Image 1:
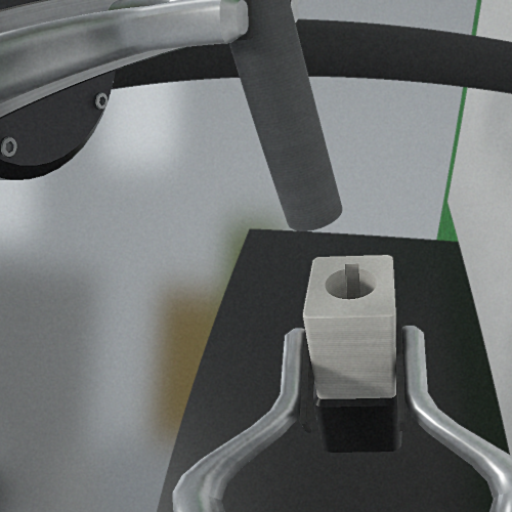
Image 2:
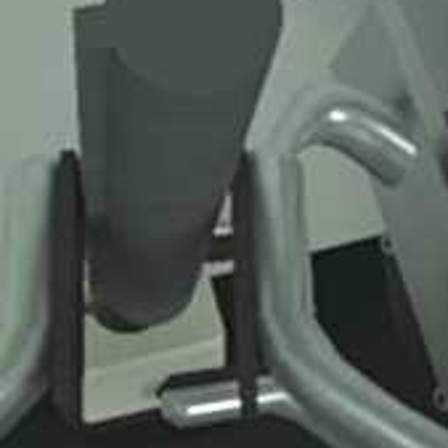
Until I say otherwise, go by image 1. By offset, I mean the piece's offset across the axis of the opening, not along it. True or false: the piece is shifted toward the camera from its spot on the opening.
True

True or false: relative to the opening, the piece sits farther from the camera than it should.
False

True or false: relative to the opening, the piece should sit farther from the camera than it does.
True

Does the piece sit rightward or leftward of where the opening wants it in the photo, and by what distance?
Leftward, 6.7 mm

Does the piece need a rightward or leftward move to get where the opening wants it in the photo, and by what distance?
Rightward, 6.7 mm

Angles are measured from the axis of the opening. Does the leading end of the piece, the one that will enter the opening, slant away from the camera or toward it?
away

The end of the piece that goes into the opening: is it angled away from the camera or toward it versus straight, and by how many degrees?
Away from the camera, 2°

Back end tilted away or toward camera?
toward

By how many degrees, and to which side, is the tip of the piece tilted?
9° to the right

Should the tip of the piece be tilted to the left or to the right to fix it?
The tip should be tilted to the left.

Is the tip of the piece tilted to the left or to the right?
The tip is tilted to the right.
